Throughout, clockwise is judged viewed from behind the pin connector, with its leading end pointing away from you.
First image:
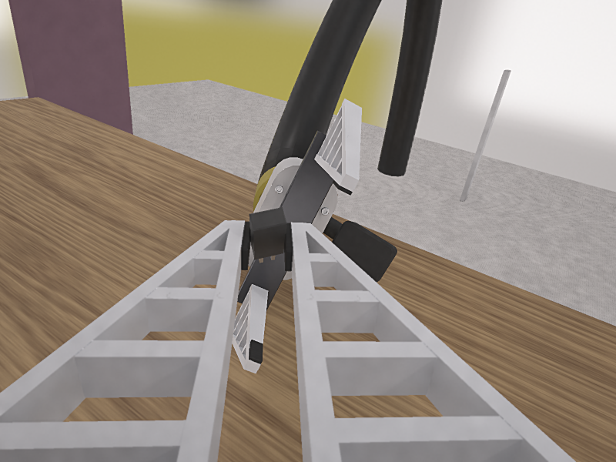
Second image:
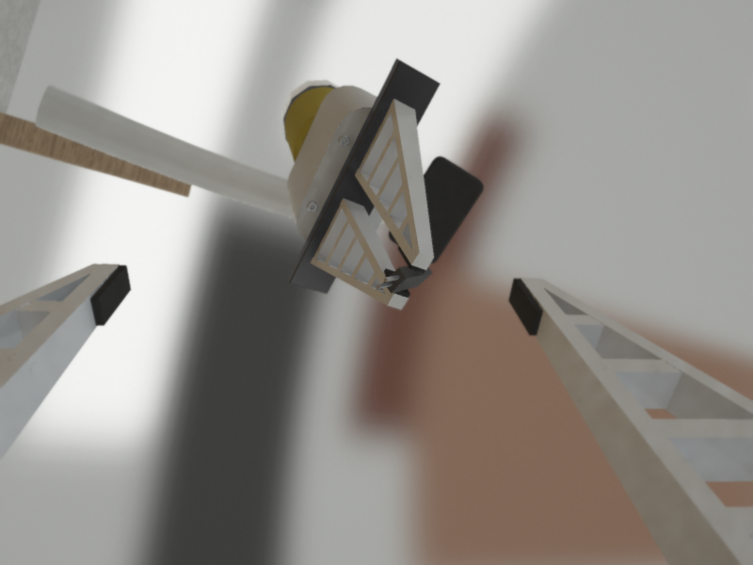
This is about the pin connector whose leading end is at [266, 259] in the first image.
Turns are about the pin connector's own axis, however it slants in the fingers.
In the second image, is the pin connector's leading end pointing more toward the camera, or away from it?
toward
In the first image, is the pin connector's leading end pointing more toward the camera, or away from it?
away
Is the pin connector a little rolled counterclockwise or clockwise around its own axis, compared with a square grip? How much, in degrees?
counterclockwise, 15 degrees
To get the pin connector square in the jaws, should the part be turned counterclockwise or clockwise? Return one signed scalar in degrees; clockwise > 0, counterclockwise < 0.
15
